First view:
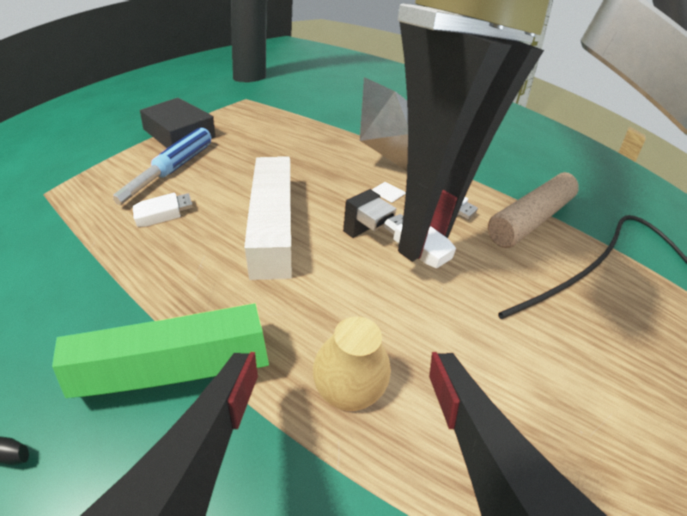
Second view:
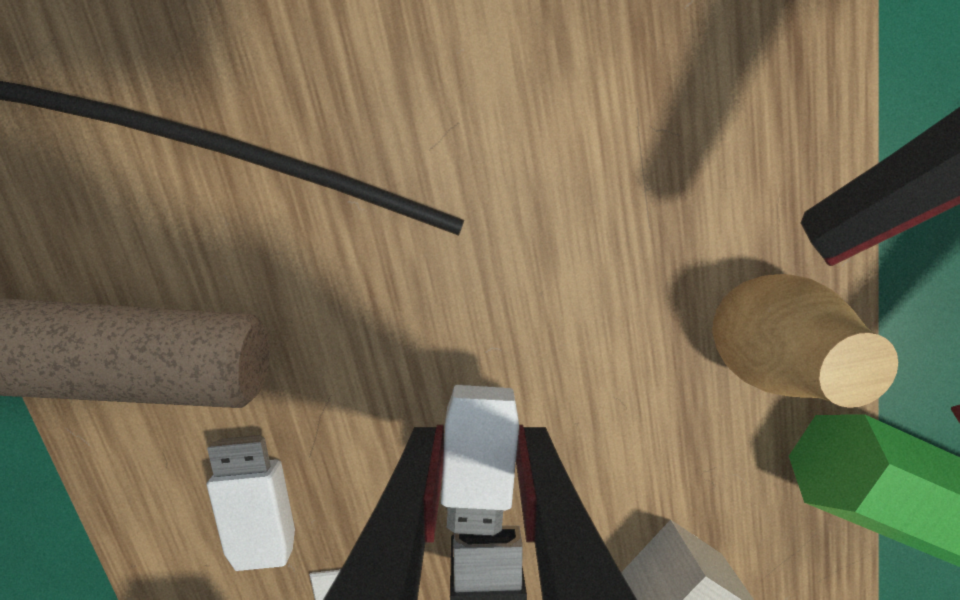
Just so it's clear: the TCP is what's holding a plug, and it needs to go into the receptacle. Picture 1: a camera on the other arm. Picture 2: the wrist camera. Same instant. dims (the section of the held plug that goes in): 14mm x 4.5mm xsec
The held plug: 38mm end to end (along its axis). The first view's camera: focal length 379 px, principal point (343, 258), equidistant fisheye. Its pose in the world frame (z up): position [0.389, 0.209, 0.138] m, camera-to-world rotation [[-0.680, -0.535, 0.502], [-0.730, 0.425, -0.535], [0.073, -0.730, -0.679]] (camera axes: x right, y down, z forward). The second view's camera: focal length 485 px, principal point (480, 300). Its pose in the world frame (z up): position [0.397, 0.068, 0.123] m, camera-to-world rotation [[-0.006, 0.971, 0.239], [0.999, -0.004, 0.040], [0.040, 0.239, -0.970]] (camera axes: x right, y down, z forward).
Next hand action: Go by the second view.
Tilt the plug's rear end 4° left, pivoting on its tip. Turn it 2° counterclockwise, as seen from its rear end. Shift the plug 3.4 mm right. Then slide it straight in.

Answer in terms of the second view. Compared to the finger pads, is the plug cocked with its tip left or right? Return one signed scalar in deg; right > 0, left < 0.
-4
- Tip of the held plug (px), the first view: (393, 219)
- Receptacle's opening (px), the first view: (385, 219)
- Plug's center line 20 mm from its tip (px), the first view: (420, 239)
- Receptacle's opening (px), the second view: (487, 536)
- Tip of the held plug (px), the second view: (474, 528)
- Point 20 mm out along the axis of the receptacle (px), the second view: (487, 467)
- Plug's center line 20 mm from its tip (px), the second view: (479, 458)
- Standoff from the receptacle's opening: 2.6 mm
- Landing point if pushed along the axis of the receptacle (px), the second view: (474, 537)
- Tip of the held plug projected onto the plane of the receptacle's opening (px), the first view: (389, 217)
